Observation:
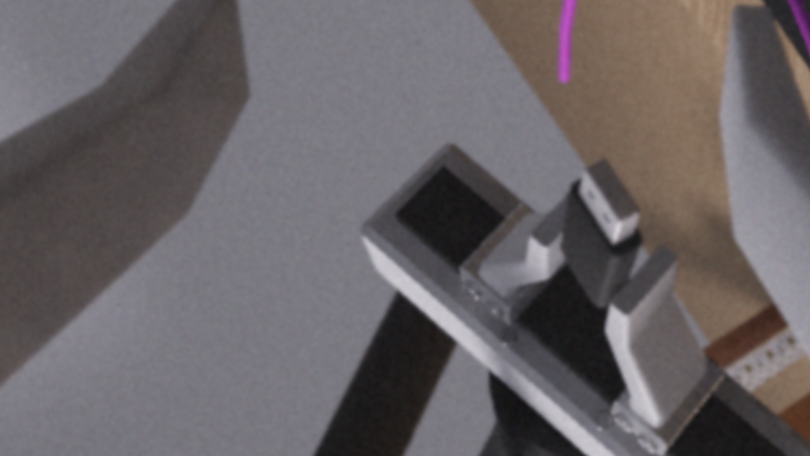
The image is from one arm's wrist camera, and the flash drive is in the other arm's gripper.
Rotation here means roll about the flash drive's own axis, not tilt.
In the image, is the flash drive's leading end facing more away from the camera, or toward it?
Toward

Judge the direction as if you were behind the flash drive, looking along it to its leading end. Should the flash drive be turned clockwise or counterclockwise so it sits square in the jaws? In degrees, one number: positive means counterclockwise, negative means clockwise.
-17

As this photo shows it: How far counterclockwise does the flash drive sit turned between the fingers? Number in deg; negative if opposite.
-17
